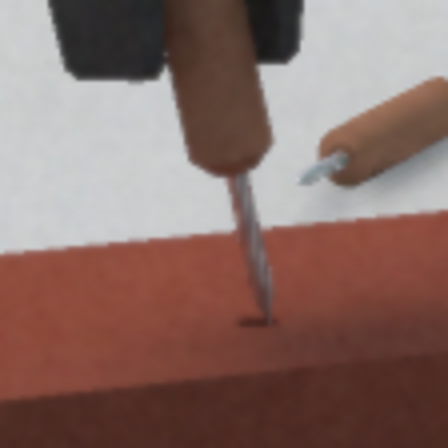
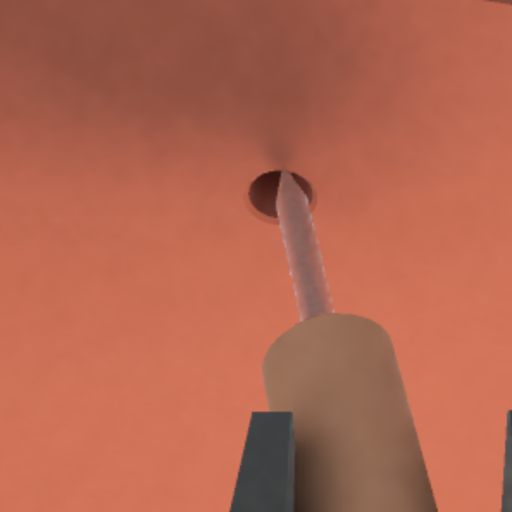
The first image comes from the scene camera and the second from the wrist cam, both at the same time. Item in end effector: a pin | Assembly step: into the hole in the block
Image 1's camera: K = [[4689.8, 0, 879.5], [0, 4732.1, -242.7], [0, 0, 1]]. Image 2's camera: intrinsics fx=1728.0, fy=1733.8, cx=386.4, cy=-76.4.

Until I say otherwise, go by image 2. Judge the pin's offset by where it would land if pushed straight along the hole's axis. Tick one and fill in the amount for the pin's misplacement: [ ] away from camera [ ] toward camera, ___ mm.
Toward camera, 3 mm

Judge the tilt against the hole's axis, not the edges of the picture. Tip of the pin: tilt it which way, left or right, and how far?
12° to the right
